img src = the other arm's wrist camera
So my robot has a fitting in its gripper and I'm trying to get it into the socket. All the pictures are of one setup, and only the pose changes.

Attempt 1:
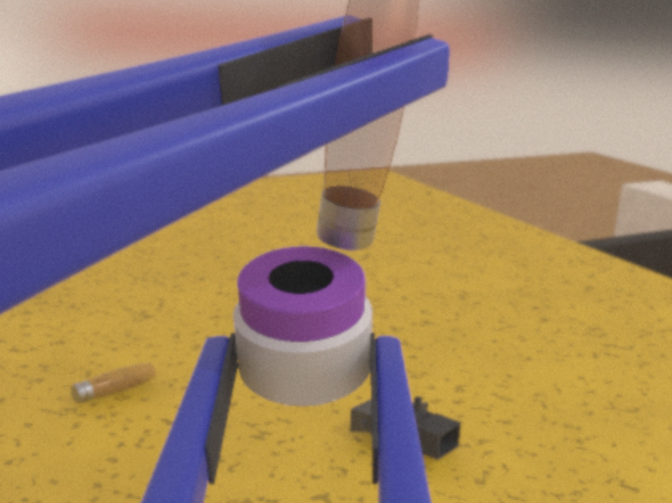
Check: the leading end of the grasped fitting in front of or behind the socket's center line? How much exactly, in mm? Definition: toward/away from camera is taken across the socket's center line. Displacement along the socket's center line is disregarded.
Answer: behind, 8.8 mm

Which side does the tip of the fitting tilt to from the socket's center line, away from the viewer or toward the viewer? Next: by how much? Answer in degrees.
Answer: toward, 4.4 deg
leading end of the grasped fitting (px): (344,238)
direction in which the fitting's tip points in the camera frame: [-0.16, 0.84, 0.53]

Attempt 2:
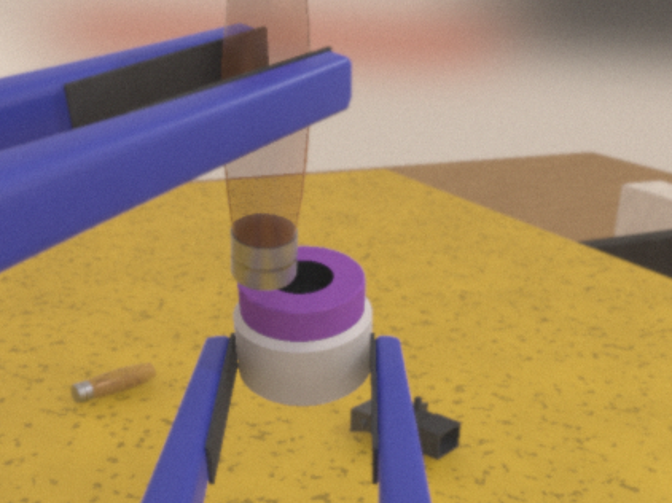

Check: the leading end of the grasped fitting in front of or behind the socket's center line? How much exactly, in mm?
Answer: in front, 12.3 mm

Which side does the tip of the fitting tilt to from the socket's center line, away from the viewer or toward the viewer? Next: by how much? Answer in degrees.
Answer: away, 3.7 deg
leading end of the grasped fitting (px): (263,272)
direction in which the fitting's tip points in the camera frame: [-0.08, 0.76, 0.64]

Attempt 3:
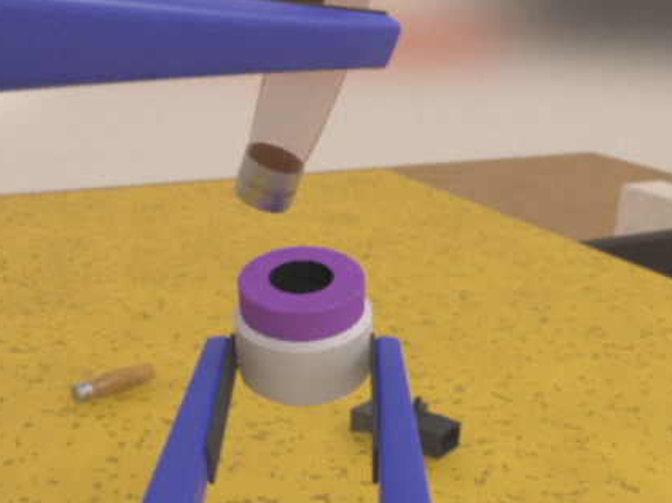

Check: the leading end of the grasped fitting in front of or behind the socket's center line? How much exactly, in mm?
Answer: behind, 10.2 mm
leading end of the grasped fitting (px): (262,197)
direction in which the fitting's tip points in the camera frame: [-0.35, 0.76, 0.54]

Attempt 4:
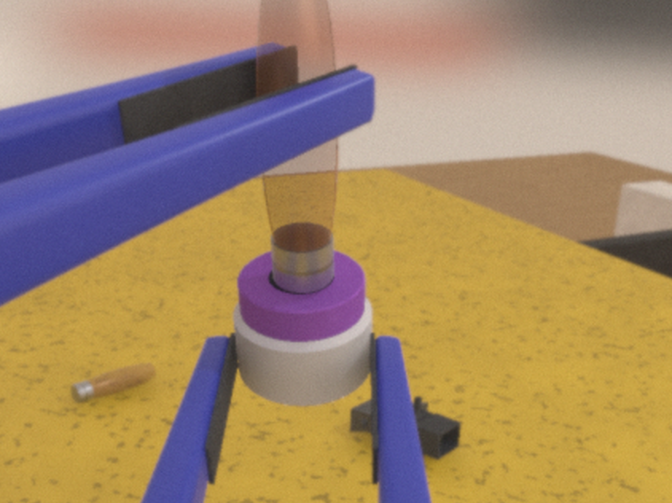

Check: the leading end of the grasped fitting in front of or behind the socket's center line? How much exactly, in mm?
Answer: in front, 2.7 mm

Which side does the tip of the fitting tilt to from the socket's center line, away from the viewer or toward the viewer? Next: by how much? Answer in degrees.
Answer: away, 0.6 deg
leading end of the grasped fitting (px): (303,277)
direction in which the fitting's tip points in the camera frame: [-0.01, 0.79, 0.61]

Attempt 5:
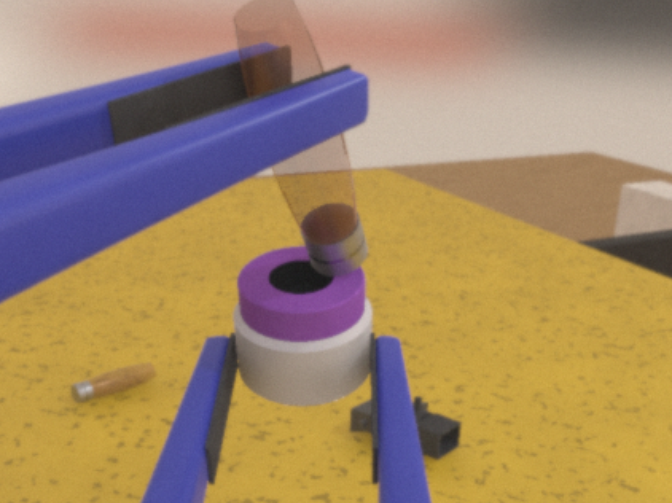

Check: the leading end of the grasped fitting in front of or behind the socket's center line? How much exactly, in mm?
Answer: behind, 4.6 mm

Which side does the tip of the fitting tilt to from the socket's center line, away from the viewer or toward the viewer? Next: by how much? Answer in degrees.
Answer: away, 14.8 deg
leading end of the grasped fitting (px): (339,255)
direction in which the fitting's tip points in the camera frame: [0.20, 0.60, 0.78]
